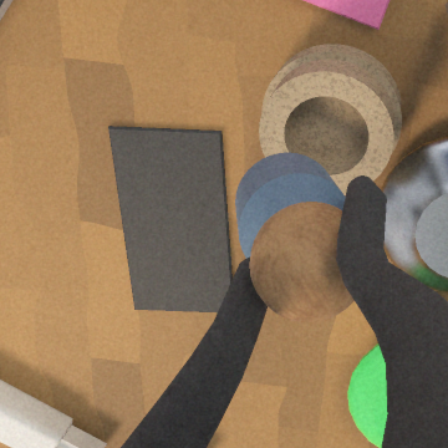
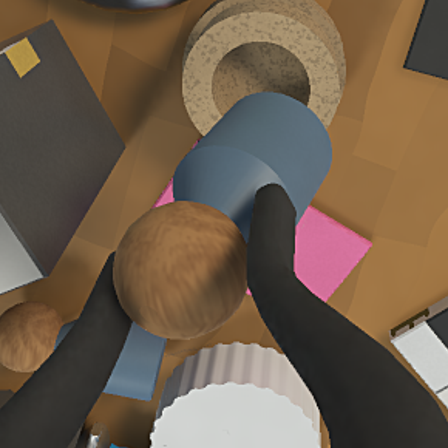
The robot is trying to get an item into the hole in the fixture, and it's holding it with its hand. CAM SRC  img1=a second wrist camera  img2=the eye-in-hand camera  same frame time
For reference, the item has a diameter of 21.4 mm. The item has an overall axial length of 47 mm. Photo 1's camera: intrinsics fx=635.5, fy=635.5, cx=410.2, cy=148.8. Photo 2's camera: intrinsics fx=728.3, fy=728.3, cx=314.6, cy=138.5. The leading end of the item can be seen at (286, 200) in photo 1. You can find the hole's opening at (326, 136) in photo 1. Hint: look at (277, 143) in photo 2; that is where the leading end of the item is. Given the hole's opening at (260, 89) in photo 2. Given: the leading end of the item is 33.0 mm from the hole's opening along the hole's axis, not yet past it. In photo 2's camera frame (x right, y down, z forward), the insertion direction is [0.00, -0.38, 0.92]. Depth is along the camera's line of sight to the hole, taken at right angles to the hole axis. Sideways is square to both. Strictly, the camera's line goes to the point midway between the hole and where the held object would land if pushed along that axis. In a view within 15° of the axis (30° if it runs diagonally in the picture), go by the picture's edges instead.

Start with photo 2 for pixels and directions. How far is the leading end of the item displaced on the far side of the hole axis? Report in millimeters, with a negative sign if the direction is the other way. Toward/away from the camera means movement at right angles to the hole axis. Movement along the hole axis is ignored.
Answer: -1.6

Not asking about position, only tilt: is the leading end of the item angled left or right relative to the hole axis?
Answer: right

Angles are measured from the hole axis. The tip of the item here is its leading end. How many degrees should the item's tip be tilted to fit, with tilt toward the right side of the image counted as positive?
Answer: -17°

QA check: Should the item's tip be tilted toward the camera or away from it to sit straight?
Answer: The tip should be tilted 10° away from the camera.

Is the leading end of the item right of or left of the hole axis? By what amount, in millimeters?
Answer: right, 5.0 mm

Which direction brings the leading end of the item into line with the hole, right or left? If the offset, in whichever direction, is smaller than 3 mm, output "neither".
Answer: left
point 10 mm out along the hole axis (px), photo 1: (321, 151)
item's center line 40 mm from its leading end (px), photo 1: (313, 267)
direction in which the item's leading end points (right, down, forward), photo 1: [-0.29, -0.19, 0.94]
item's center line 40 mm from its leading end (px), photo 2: (173, 281)
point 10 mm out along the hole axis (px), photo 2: (257, 104)
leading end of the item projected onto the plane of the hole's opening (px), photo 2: (283, 86)
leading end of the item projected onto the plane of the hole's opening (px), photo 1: (308, 143)
